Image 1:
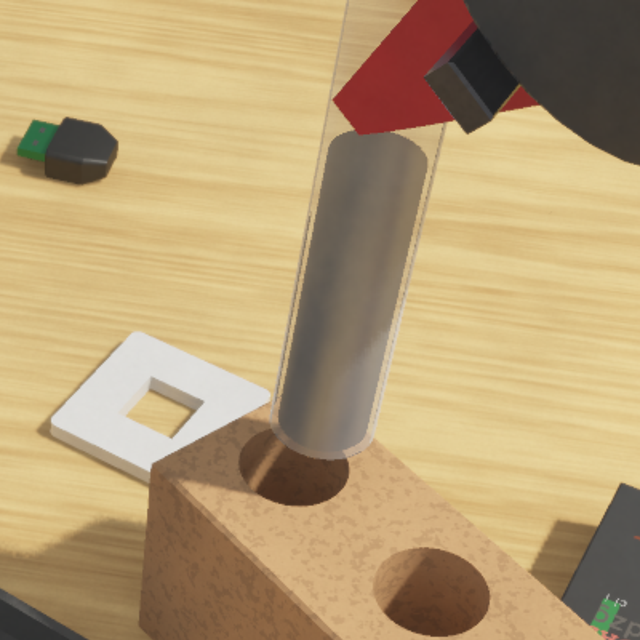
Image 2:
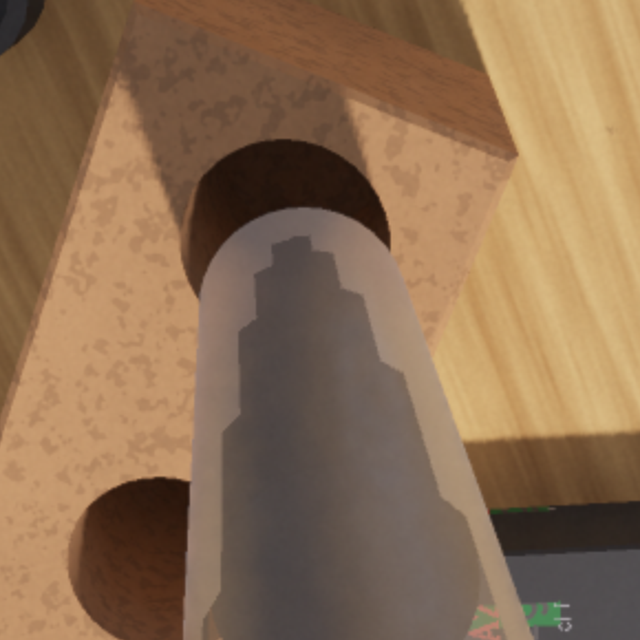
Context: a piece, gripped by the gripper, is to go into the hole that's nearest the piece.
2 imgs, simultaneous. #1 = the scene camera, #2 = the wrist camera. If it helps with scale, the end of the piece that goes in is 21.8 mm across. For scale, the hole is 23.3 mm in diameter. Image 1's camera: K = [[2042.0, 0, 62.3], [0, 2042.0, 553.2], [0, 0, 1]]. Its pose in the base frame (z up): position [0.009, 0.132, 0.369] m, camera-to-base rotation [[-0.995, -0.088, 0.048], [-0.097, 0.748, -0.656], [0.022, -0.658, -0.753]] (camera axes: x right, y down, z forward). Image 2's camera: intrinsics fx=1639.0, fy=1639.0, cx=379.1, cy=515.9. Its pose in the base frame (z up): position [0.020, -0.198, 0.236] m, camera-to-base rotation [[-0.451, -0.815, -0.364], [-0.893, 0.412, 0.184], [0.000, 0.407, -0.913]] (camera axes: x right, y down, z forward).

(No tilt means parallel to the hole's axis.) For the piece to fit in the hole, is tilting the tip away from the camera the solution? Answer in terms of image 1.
Yes

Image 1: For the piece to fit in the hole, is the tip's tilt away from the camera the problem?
No

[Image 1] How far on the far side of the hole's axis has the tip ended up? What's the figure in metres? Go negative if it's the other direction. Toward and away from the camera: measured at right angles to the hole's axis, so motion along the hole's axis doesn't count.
0.0009

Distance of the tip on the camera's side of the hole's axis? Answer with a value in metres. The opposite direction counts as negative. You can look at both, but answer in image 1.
-0.0009

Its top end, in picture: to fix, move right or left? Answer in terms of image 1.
left

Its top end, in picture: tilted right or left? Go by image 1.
right

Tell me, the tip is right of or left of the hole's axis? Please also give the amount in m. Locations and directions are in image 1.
Right, 0.0043 m

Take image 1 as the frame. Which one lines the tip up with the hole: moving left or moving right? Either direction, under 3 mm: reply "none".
Left
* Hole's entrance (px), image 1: (294, 465)
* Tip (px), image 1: (321, 427)
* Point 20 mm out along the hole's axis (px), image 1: (304, 397)
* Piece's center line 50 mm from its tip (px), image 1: (363, 228)
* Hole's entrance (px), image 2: (285, 245)
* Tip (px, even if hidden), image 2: (303, 308)
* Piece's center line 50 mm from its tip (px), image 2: (331, 496)
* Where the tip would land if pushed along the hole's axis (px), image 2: (307, 278)
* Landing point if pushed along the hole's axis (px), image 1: (314, 465)

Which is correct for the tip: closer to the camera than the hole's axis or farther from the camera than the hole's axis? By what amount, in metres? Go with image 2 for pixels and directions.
Farther, 0.0032 m
